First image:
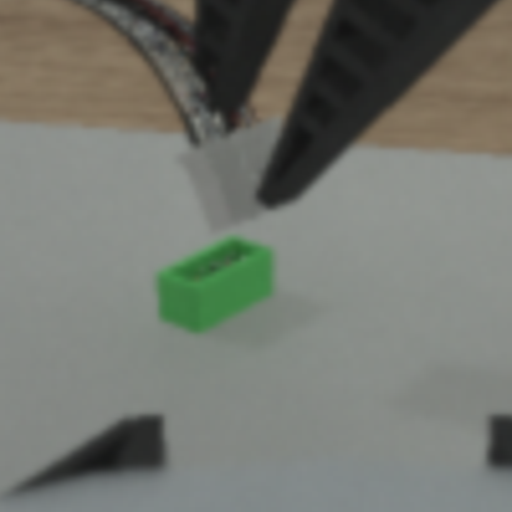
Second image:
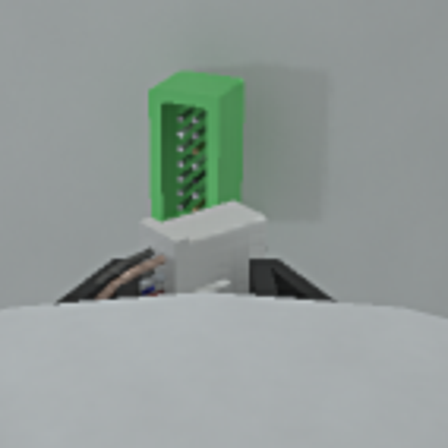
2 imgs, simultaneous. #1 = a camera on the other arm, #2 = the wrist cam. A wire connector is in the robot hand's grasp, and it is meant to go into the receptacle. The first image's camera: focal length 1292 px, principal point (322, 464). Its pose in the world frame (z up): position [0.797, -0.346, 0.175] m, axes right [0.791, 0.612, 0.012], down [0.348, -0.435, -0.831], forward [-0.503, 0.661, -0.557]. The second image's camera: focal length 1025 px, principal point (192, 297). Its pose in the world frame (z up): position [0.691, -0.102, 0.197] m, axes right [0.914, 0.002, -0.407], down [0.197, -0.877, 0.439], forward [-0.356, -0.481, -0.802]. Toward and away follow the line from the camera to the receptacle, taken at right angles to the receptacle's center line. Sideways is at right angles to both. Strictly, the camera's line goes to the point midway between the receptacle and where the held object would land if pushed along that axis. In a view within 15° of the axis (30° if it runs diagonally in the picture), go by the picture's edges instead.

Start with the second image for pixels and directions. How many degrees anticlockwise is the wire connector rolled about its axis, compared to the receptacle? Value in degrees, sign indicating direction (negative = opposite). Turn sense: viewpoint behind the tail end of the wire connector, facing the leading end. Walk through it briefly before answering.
Across its leading end, its midline runs from (245, 337) to (250, 207)
Matched to the receptacle, that would run from (245, 337) to (250, 207)
So it's rolled about 0°
So: 0

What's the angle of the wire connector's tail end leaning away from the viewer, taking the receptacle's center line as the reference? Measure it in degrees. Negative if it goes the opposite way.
19

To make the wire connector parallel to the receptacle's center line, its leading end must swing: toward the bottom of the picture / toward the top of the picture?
Up

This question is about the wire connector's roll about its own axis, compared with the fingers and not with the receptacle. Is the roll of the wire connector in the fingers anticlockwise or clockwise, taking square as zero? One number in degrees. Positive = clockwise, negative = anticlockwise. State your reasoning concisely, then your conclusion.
Across its leading end, its midline runs from (245, 337) to (250, 207)
Square in the fingers, that would run from (246, 337) to (249, 206)
So it's rolled about 1° clockwise
So: 1

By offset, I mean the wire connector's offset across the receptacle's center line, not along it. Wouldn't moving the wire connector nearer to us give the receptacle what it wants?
No

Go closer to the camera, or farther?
Farther.

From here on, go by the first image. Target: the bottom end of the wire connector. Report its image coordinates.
(258, 214)

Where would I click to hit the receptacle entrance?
(215, 260)

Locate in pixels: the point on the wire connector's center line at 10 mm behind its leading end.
(239, 164)

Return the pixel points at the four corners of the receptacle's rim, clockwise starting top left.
(167, 272), (234, 240), (261, 249), (196, 282)

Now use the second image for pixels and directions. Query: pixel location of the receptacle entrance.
(183, 168)

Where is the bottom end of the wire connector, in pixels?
(248, 274)

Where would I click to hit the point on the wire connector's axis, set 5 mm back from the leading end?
(220, 284)

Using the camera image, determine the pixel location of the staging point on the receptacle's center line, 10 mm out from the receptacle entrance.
(155, 191)

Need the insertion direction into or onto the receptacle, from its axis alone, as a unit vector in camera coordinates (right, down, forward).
[0.41, -0.44, 0.80]

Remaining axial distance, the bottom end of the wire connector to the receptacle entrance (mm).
17.3 mm

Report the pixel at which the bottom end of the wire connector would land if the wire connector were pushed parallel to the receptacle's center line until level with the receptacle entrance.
(288, 227)

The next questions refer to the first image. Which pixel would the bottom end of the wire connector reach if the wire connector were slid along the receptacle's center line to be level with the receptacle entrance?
(260, 295)
